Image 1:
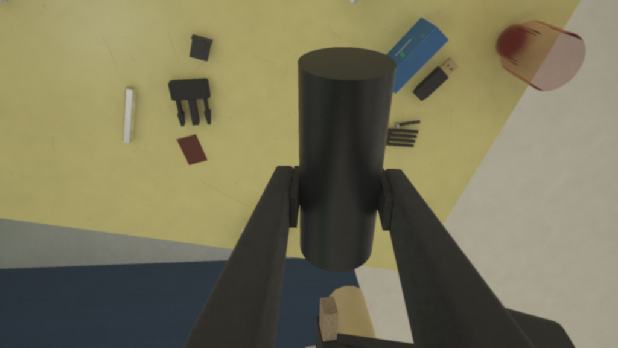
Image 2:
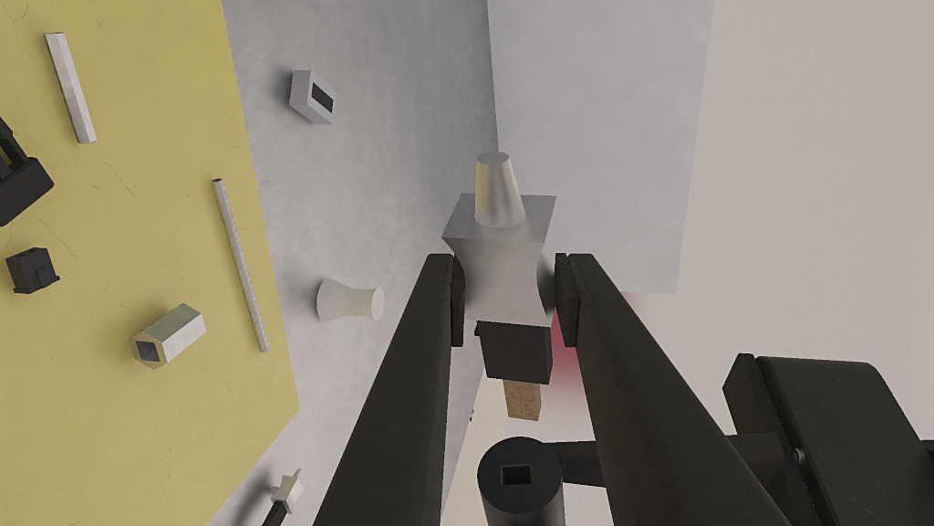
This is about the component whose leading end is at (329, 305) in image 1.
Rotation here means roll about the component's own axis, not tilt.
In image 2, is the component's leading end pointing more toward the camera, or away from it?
away
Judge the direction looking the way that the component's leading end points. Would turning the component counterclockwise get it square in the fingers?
yes
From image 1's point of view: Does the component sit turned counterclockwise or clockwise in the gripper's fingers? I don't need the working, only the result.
counterclockwise
